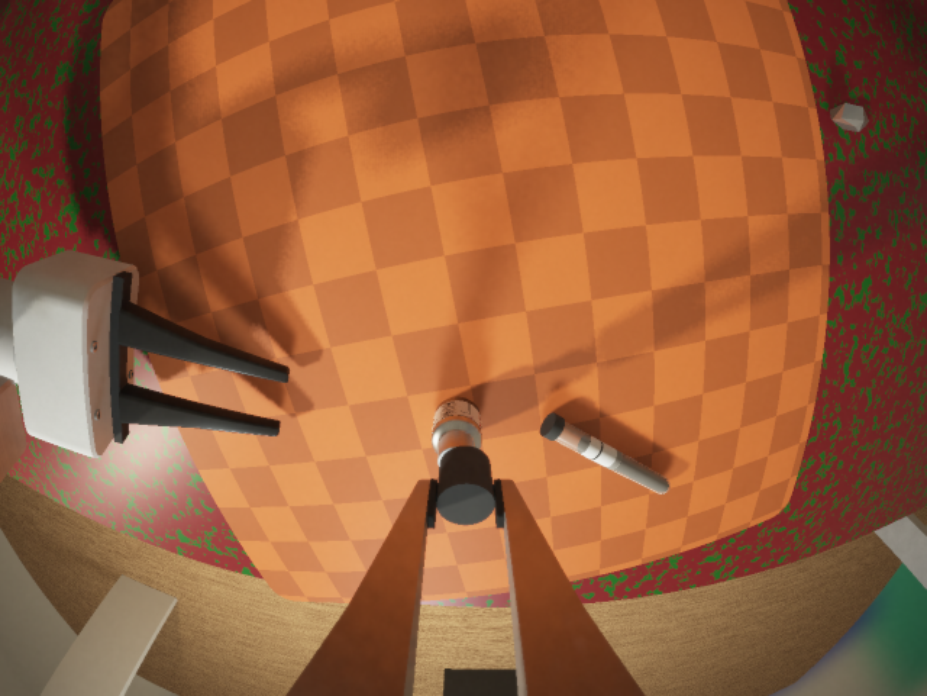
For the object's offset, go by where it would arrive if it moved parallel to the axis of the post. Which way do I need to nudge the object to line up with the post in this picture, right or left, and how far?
Left, 3.5 mm
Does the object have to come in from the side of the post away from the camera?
No
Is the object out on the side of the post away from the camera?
No
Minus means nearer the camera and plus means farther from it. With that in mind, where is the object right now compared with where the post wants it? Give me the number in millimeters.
-3.2 mm
